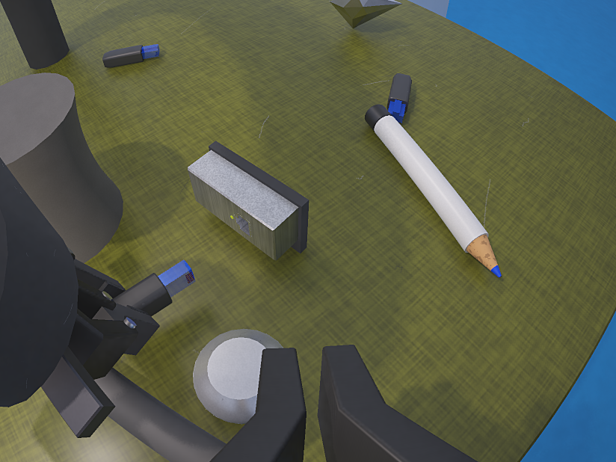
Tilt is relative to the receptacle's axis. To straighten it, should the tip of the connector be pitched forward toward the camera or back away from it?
The tip should be pitched back away from the camera.
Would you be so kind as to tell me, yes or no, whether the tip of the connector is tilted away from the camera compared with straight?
No
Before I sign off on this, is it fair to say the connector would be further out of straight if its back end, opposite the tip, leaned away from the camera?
Yes
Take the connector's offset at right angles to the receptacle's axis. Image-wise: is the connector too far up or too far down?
Too far up
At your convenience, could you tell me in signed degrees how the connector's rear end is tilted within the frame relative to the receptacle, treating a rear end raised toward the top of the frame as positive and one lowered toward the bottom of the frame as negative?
+8°
